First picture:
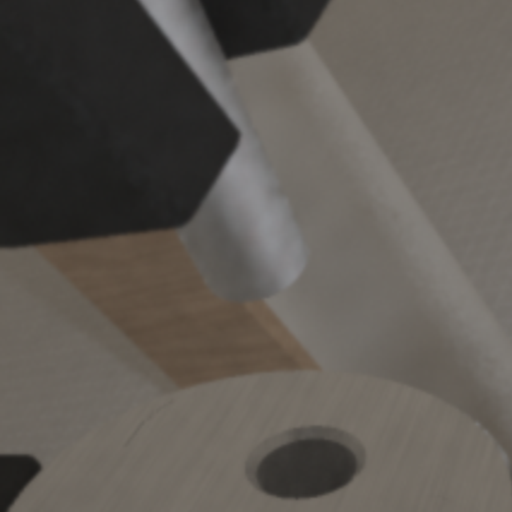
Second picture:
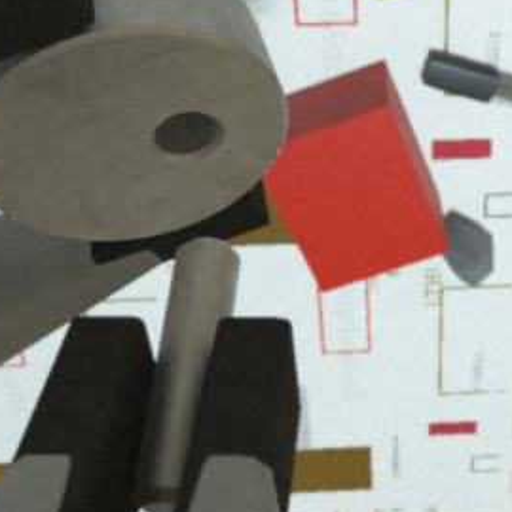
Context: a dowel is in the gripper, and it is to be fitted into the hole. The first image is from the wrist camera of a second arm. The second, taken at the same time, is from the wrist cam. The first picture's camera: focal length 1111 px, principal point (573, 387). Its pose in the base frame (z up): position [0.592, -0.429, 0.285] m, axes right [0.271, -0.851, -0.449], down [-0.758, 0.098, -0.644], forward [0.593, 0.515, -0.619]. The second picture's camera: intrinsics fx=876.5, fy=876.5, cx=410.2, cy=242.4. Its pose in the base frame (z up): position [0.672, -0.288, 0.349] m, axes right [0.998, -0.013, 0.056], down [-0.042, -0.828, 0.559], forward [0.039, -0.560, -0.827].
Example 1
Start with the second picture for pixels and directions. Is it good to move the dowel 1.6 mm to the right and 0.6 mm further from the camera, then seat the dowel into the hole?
No. Swing the dowel's tail end 21 degrees to the right, pivoting on its leading end. Then make that move, and slide it straight in.
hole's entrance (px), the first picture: (306, 460)
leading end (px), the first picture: (262, 273)
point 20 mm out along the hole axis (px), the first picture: (279, 280)
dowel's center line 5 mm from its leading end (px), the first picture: (241, 232)
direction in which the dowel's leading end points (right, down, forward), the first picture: [0.12, 0.59, 0.80]
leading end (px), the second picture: (209, 249)
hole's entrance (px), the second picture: (187, 138)
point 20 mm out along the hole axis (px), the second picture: (218, 240)
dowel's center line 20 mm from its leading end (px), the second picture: (189, 378)
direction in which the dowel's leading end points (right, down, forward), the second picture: [0.00, -0.83, 0.56]
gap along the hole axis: 21.4 mm
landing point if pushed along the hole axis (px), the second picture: (176, 138)
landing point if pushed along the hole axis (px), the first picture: (292, 469)
